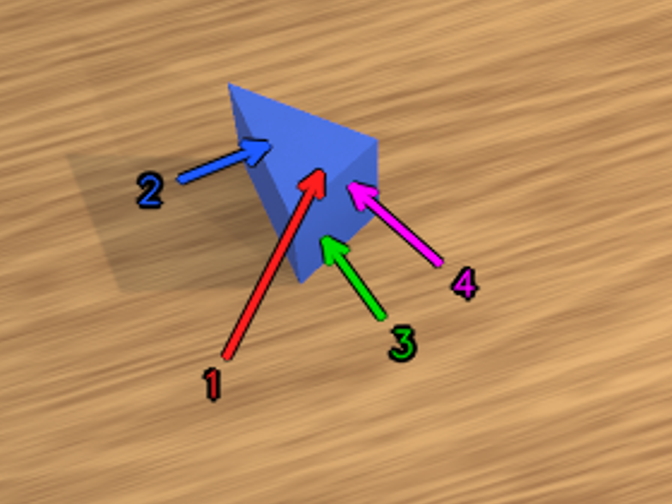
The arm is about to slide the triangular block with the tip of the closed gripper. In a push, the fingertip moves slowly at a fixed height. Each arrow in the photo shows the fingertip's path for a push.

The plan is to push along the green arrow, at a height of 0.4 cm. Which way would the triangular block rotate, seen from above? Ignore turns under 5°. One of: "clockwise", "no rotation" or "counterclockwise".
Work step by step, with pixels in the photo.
The push goes from [381, 316] to [326, 240].
In the photo, it goes mostly up.
The center of mass is at [302, 183]. Projected to the push's height, it's at [305, 211].
The push's line passes through the center of mass.
Pushing up, through the center of mass, slides it with almost no turn.
Answer: no rotation
